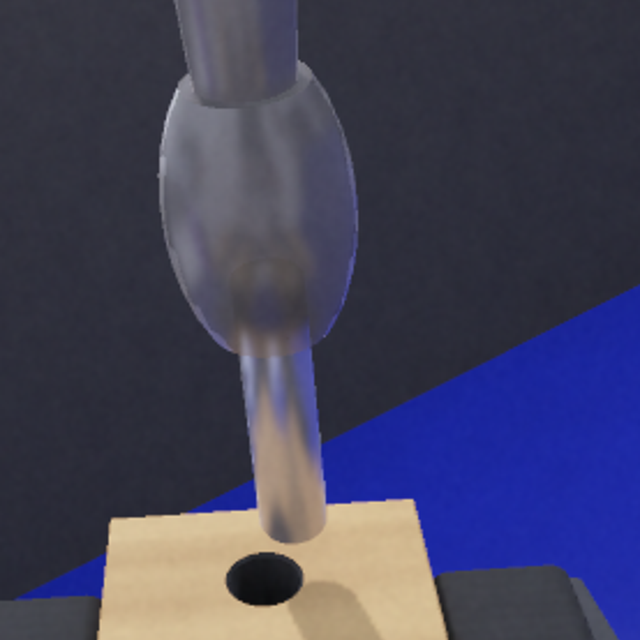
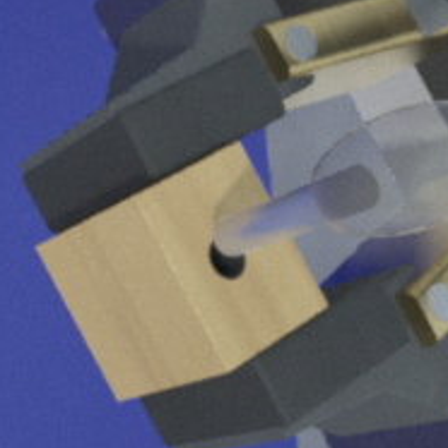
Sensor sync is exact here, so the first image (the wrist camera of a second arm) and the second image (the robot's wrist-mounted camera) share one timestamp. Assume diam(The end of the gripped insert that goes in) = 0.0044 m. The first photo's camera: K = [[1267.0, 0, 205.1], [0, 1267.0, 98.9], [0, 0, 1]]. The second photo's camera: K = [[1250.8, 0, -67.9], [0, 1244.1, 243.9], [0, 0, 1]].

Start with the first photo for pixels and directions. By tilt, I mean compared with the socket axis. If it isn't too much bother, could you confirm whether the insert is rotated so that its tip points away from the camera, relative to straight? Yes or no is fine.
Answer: Yes
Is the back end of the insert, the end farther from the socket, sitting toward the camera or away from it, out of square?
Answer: Toward the camera
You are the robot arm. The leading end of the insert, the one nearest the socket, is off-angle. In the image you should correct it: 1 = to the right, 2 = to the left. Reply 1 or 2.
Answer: 2
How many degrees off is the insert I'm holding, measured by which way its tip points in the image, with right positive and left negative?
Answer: 2.0°
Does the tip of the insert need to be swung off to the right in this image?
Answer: No.
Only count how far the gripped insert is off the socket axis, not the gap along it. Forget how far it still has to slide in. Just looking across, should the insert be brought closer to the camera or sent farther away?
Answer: closer
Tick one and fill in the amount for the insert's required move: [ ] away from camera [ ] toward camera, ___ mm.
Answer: Toward camera, 1.4 mm
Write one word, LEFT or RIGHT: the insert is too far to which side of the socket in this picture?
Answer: RIGHT
